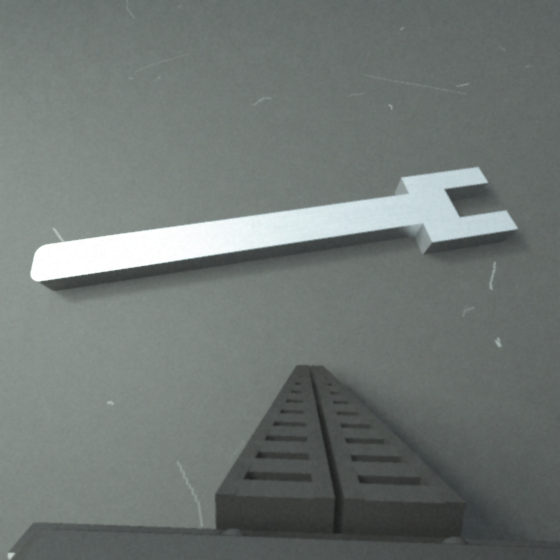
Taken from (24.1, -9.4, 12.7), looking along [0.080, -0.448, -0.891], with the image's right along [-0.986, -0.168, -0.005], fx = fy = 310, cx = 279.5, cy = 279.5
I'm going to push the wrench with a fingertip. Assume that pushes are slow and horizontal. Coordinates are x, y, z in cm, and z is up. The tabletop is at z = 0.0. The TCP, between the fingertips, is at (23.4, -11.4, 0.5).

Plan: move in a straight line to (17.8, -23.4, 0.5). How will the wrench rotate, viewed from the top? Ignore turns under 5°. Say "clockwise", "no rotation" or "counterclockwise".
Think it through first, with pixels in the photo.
The push goes from (309, 382) to (440, 170).
In the photo, it goes mostly up.
The center of mass is at (299, 231).
The push's line passes right of the center of mass.
Pushing up, right of the center of mass, turns it counterclockwise.
Answer: counterclockwise

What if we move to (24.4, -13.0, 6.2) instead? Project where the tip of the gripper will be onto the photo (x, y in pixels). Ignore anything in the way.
(295, 268)

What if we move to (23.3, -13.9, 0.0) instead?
(318, 323)

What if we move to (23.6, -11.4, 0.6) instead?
(303, 380)
